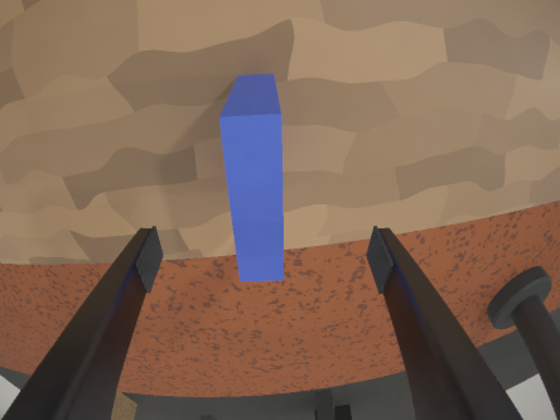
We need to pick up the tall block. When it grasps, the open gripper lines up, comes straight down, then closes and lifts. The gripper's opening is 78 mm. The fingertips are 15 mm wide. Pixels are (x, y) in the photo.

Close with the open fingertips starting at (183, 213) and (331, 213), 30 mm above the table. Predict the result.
It's held firmly, and lifts cleanly.
